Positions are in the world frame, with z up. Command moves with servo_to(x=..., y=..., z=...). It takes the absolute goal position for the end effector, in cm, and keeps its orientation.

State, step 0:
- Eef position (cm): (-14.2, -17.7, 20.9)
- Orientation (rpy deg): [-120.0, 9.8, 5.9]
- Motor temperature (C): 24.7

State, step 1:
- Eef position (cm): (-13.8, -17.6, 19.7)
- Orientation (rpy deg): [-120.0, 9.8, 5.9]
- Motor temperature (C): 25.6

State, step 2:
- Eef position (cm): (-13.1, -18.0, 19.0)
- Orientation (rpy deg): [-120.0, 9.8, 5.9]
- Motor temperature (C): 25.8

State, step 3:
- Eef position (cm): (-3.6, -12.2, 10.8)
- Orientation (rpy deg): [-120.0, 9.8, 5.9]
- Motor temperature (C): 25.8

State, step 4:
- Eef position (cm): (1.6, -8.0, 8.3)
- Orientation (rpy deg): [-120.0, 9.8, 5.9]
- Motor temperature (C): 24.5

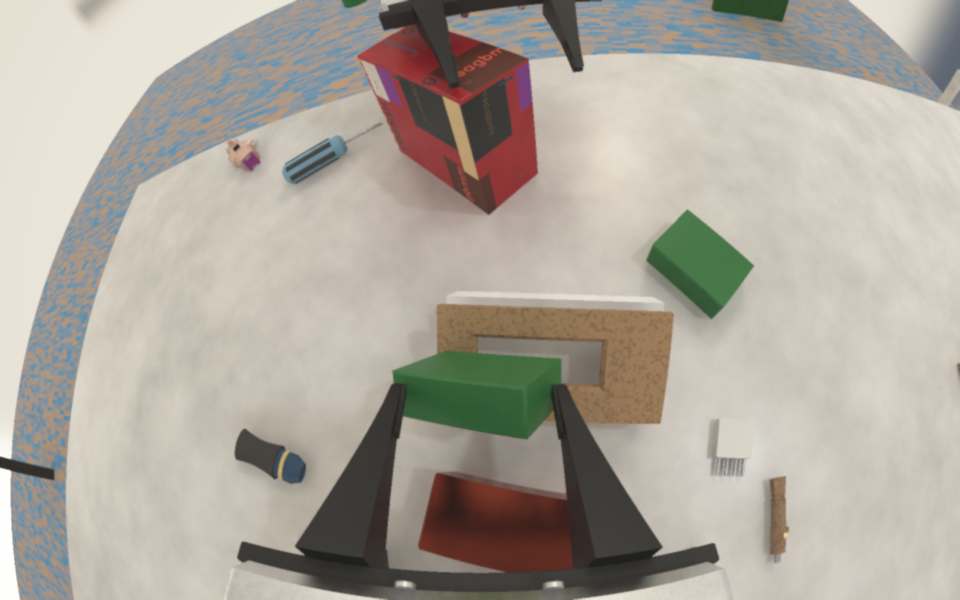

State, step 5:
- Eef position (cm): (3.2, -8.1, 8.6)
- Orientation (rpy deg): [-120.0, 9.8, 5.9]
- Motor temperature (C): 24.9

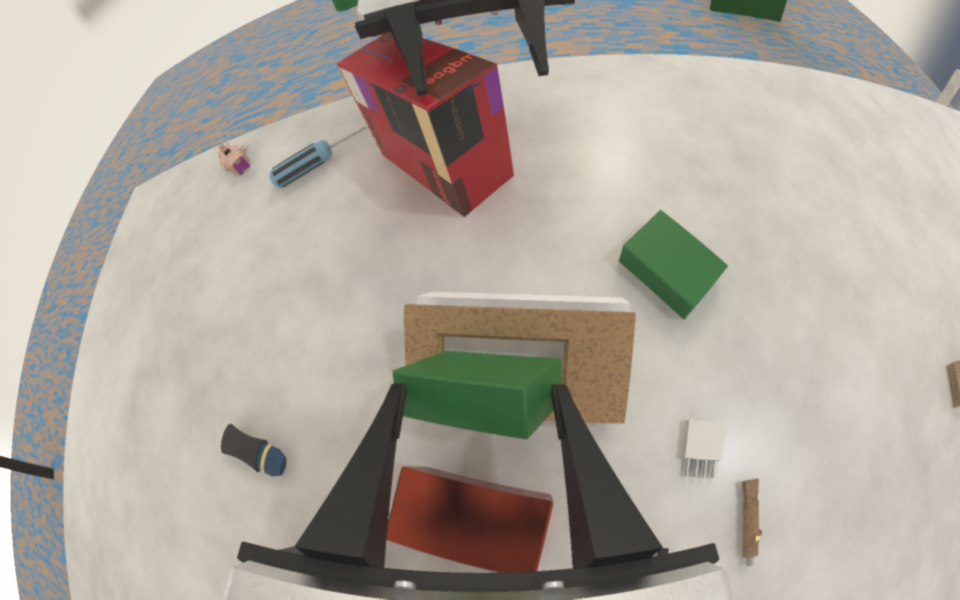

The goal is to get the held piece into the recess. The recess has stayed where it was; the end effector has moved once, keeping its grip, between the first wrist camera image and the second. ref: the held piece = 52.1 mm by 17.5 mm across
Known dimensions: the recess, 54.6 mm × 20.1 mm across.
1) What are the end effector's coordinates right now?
(3.2, -8.1, 8.6)
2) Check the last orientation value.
[-120.0, 9.8, 5.9]
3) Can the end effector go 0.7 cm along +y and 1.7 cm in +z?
servo_to(x=3.2, y=-7.4, z=10.3)
